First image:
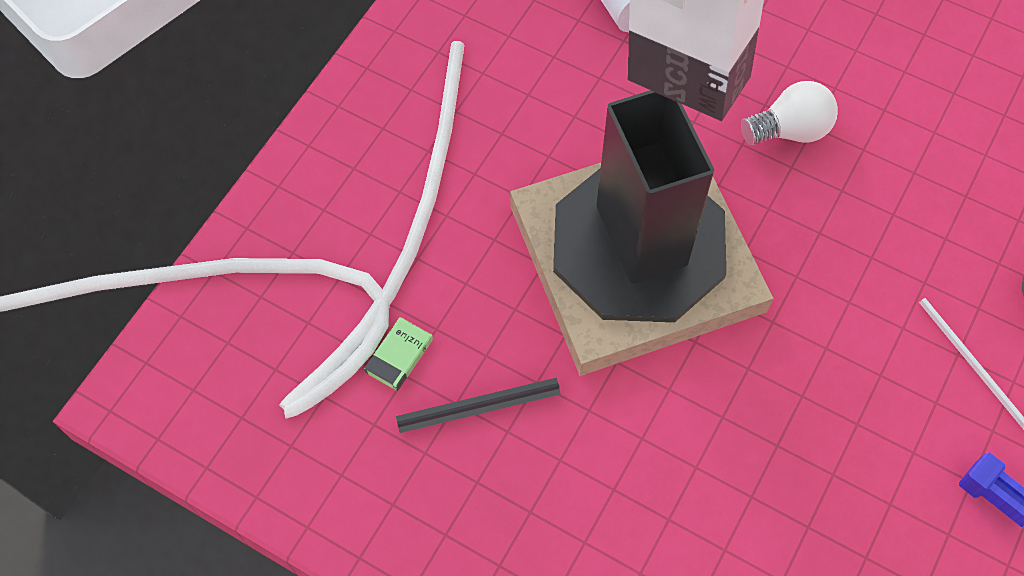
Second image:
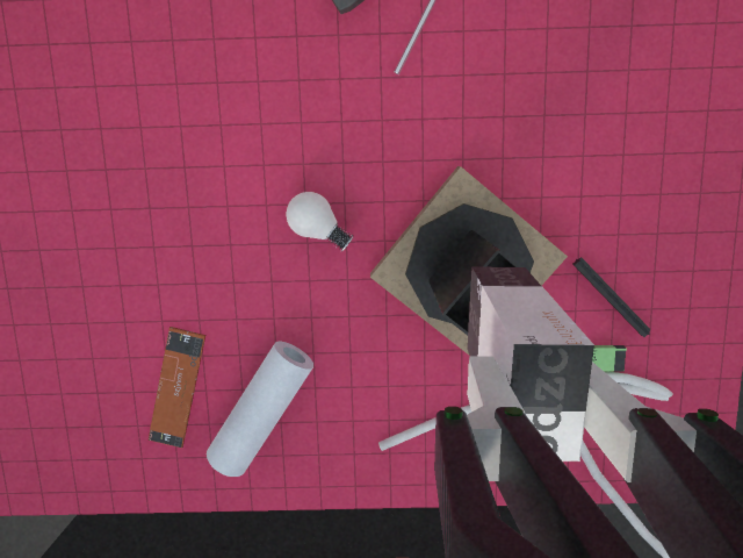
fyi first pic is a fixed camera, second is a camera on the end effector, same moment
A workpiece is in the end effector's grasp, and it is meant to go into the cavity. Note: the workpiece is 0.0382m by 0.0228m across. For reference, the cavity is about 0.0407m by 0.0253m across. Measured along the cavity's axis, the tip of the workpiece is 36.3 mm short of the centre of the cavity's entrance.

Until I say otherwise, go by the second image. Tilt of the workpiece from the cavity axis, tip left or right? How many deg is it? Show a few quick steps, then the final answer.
Tip at (495, 308)
50 mm back along its center line: (521, 356)
If it were straight, that would be at (524, 345)
The difference has a component of 2.6 px left
At about 2.84 px/mm, that's 2.6 / 2.84 = 0.9 mm
Its back end leans asin(0.9 / 50) = 1° that way, so its tip points right
So: Right, 1°
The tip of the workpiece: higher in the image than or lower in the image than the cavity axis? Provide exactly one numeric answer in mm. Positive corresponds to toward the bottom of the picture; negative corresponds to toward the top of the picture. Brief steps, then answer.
Tip at (495, 308), cavity at (490, 299)
Gap along the axis ≈ 36.3 mm
Pushed straight in, it lands at (480, 290)
Its miss has a component of 9.3 px toward the top of the picture
Scale that way ≈ 1.93 px/mm
Offset = 9.3 / 1.93 = 4.8 mm
So: -4.8
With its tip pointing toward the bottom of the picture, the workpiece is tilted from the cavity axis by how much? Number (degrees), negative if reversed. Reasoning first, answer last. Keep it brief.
Tip at (495, 308)
50 mm back along its center line: (521, 356)
If it were straight, that would be at (524, 345)
The difference has a component of 10.7 px toward the bottom of the picture
At about 2.7 px/mm, that's 10.7 / 2.7 = 4.0 mm
Its back end leans asin(4.0 / 50) = 5° that way, so its tip points toward the top of the picture
So: -5
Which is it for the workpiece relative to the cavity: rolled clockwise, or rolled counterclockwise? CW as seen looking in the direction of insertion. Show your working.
Across its tip, its midline runs from (470, 308) to (520, 309)
Matched to the cavity, that would run from (476, 293) to (513, 323)
So it's rolled about 38° counterclockwise
So: Counterclockwise
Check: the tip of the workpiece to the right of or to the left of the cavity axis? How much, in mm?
Left, 5.4 mm
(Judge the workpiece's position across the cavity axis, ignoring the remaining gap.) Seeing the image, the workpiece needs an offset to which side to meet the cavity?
The right
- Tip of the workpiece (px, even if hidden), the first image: (688, 79)
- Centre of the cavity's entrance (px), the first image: (660, 137)
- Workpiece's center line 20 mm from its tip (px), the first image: (692, 43)
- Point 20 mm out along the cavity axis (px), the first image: (665, 109)
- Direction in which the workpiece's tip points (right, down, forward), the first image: [0.07, 0.47, 0.88]
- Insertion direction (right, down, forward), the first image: [0.01, 0.42, 0.91]
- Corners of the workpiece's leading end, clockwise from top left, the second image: (472, 267), (523, 268), (517, 348), (468, 347)
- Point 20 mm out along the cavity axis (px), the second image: (499, 309)
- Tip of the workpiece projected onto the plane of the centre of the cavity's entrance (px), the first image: (677, 133)
